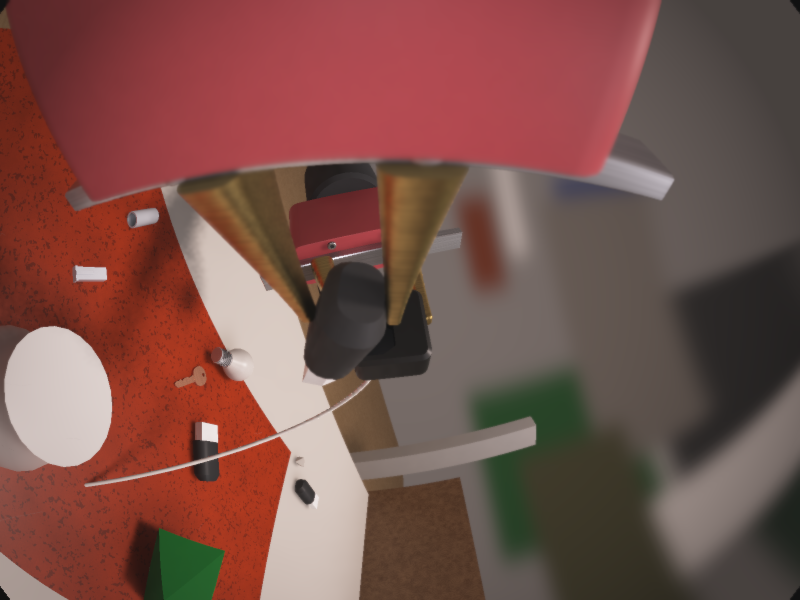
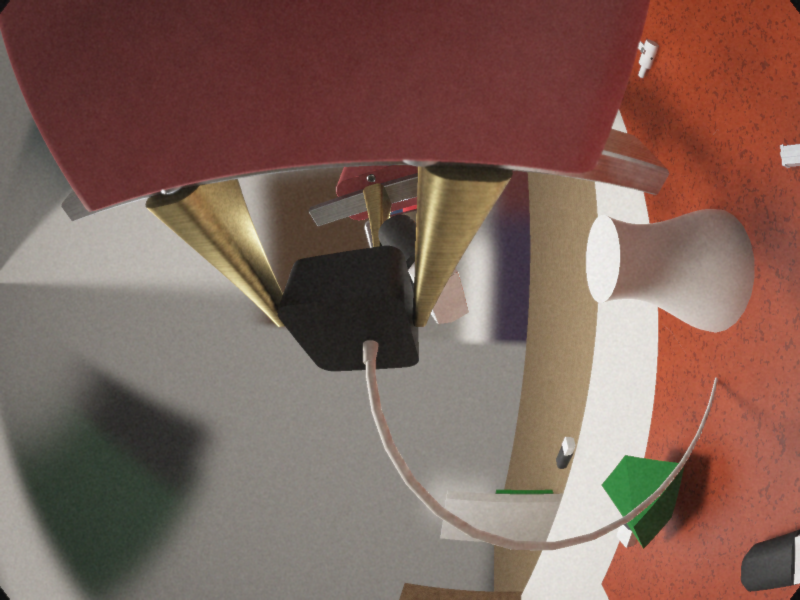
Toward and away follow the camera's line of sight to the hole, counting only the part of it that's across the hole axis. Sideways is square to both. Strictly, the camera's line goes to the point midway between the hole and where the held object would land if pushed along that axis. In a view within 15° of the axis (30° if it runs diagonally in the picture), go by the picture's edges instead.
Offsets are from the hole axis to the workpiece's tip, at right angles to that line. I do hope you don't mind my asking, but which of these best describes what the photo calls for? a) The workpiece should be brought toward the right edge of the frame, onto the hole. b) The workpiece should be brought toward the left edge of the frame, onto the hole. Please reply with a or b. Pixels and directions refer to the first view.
a

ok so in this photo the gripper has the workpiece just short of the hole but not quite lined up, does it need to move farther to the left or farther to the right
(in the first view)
farther to the right

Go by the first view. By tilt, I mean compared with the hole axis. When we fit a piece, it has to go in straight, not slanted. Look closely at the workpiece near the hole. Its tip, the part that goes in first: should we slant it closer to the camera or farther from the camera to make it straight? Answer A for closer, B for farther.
A

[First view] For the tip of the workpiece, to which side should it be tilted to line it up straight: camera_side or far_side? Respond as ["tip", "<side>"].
["tip", "camera_side"]

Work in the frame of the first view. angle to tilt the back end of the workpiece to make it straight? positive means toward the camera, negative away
-11°

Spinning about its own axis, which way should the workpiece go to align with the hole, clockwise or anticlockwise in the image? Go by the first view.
It should go anticlockwise.

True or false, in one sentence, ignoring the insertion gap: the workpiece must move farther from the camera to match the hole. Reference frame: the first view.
True, it must move farther from the camera.

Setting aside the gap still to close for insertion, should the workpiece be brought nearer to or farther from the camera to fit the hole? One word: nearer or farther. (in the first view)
farther

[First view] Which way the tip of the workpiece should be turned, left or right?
It should be turned to the right.

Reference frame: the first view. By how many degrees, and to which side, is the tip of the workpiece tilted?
21° to the left
